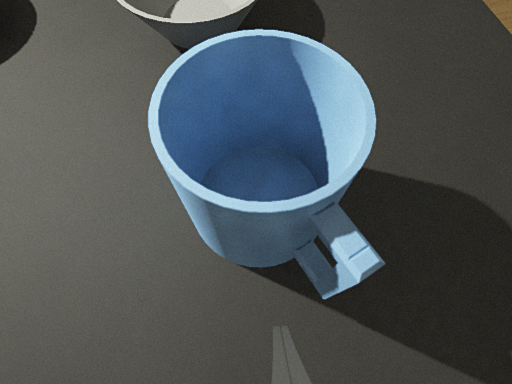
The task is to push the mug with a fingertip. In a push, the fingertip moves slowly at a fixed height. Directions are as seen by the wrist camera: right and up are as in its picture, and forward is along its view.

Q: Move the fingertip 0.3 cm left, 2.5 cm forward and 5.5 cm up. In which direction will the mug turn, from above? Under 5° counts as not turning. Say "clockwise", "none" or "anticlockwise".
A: none
